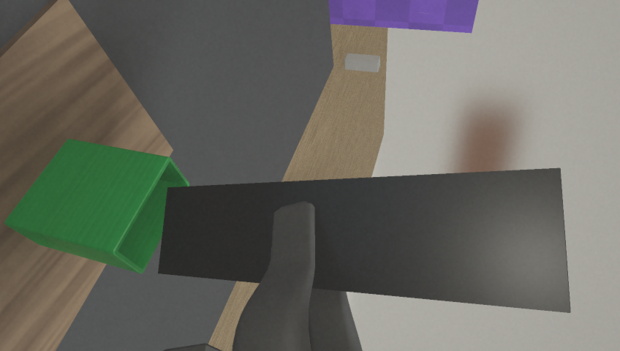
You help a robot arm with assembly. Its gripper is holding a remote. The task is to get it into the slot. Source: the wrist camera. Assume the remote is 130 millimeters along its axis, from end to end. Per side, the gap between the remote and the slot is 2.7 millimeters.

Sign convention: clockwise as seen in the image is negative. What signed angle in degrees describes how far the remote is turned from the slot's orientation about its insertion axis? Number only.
24
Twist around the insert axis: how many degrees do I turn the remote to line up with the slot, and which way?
24°, clockwise
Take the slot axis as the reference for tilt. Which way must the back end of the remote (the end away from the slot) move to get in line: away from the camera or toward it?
Away from the camera
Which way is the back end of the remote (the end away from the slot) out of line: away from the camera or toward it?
Toward it
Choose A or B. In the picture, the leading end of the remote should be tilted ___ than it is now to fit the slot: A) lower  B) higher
B
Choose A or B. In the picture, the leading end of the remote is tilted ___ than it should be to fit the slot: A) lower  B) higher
A
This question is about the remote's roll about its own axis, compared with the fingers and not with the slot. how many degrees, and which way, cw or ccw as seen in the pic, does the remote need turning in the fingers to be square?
24° cw
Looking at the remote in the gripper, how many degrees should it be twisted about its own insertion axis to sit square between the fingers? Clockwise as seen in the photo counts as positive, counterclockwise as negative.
24°
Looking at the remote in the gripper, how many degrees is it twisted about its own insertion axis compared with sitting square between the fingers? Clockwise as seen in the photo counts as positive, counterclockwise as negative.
-24°
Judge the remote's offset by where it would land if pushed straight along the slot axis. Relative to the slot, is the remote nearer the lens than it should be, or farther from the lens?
Farther
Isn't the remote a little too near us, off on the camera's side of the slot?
No
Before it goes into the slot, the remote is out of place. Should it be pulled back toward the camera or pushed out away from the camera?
Pulled back
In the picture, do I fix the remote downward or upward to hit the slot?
Fix it upward in the picture.
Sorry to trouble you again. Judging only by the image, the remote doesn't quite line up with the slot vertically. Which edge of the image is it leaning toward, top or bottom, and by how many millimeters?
Bottom, 4.3 mm
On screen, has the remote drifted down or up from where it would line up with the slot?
Down
